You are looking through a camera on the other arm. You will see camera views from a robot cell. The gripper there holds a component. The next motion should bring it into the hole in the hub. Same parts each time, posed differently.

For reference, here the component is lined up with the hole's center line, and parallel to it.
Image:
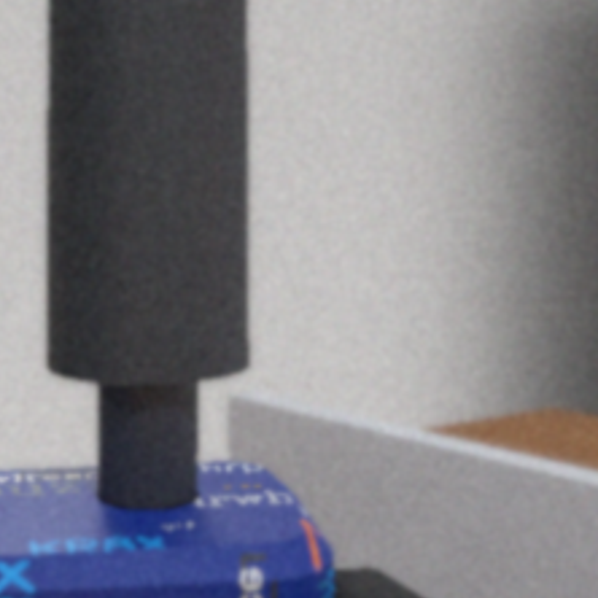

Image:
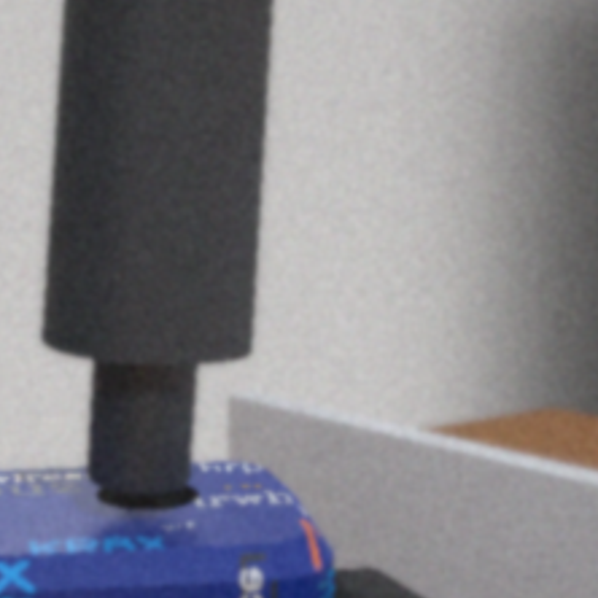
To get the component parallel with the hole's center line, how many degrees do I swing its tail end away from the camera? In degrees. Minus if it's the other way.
0
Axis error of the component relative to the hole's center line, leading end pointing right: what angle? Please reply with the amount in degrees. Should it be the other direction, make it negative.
-4
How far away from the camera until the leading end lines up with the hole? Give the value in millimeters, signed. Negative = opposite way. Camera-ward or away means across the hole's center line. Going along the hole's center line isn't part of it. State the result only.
+5.7
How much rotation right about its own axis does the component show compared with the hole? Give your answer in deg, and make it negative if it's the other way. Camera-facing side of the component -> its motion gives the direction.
+1
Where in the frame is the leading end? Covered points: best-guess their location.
[137, 479]
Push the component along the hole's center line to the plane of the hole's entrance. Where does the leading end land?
[137, 513]
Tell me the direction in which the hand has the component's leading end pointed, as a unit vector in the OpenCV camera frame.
[-0.05, 0.94, 0.32]
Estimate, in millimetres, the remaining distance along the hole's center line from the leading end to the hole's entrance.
3.3 mm

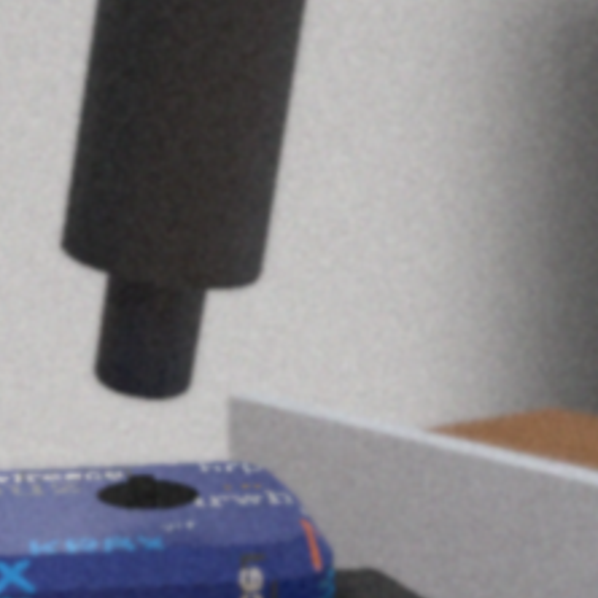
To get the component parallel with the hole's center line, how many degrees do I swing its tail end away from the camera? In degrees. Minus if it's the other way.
+10
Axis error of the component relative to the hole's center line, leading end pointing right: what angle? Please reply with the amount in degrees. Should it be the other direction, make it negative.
-8
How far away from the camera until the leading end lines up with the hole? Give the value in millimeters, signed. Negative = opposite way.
-4.1
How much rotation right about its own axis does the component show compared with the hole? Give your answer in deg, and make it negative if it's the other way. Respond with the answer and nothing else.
-15
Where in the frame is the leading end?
[141, 380]
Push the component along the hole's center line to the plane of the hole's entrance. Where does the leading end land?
[142, 481]
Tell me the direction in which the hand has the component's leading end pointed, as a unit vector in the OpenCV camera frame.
[-0.12, 0.87, 0.48]
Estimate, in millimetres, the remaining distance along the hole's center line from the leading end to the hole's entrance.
10.1 mm

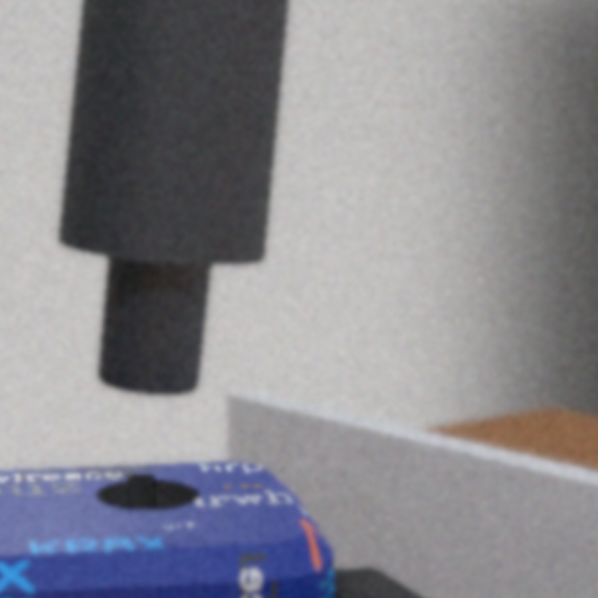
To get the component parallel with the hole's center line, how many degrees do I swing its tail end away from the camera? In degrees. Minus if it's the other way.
-1
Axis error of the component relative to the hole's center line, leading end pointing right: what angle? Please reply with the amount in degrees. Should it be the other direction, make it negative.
-6
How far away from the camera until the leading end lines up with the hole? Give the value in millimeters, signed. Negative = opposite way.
+0.1
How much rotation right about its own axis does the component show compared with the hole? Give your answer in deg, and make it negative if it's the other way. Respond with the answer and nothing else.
+2
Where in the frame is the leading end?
[147, 383]
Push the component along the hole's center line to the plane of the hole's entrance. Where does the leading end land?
[147, 494]
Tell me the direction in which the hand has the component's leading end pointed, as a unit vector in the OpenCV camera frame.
[-0.08, 0.94, 0.32]
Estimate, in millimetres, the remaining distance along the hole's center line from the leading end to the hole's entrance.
10.9 mm

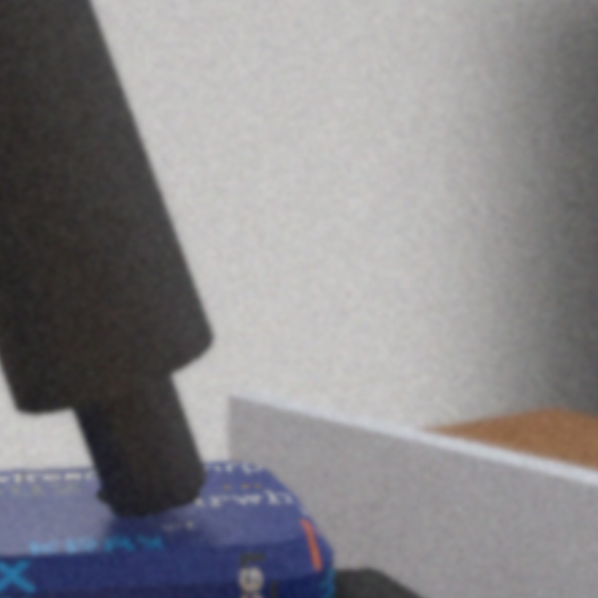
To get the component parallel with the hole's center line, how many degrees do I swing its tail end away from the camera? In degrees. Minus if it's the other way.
+4
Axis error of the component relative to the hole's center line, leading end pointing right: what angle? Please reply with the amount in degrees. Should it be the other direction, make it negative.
+19
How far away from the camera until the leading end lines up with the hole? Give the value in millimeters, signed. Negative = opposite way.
+5.7
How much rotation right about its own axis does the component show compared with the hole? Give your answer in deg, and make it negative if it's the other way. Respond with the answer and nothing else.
-10
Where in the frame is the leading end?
[159, 493]
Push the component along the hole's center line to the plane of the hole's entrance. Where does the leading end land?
[159, 513]
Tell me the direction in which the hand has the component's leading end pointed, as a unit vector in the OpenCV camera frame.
[0.34, 0.87, 0.36]
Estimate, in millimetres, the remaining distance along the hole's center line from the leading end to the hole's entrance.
1.9 mm

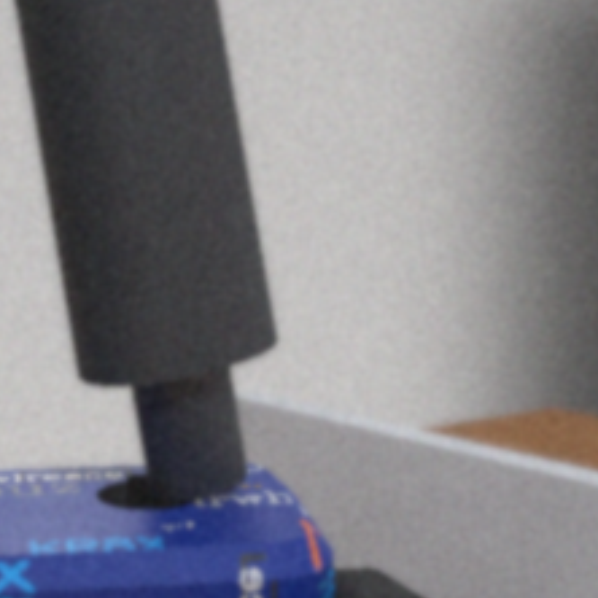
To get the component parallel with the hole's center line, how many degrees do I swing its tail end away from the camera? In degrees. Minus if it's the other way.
+1
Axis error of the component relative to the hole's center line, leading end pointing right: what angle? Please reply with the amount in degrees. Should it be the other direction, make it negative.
+10
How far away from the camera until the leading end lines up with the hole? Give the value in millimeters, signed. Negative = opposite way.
-0.7
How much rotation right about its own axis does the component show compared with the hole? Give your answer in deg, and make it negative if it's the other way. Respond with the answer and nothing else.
+4
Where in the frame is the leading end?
[198, 483]
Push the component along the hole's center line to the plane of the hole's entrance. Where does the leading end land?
[198, 492]
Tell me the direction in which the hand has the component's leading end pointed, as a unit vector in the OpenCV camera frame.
[0.19, 0.92, 0.34]
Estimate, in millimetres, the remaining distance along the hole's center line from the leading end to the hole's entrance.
0.9 mm

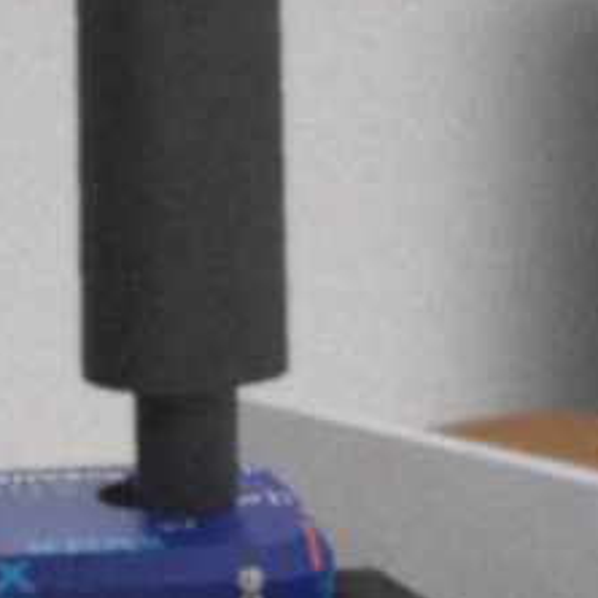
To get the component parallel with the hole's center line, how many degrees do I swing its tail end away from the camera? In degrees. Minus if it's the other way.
0
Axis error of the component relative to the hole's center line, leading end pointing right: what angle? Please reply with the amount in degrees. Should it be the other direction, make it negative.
+1
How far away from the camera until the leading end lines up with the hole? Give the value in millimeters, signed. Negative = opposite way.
+3.2
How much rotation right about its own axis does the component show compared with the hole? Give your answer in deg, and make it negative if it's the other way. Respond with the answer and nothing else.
+11
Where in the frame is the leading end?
[187, 502]
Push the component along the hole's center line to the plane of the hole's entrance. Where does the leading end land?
[187, 505]
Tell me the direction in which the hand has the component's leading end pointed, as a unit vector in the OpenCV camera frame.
[0.04, 0.94, 0.33]
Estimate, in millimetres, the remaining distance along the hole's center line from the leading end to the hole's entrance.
0.3 mm

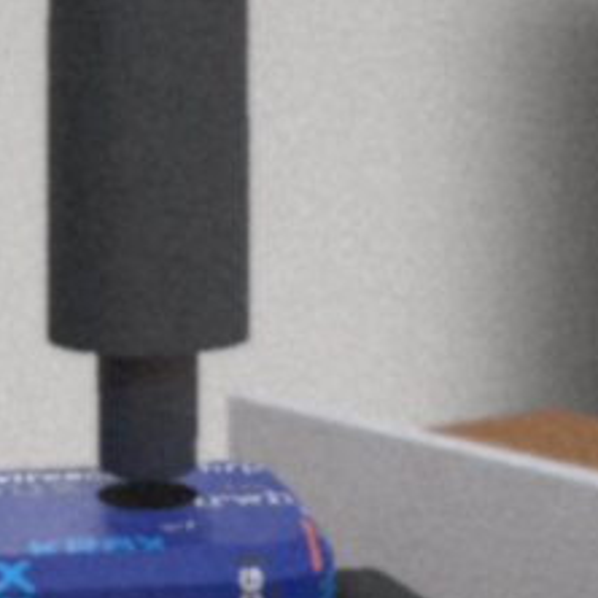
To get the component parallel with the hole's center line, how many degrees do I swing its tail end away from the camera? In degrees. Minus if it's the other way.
0
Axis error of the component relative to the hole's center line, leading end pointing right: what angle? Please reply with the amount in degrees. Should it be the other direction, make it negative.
0
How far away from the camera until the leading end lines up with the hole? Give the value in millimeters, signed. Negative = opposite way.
0.0
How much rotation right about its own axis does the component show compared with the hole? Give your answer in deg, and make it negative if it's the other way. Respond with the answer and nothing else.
0
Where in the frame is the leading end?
[147, 466]
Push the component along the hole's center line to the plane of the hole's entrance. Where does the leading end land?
[147, 494]
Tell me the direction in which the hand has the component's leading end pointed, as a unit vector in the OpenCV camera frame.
[0.01, 0.94, 0.33]
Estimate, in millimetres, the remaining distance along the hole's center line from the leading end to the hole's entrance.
2.8 mm
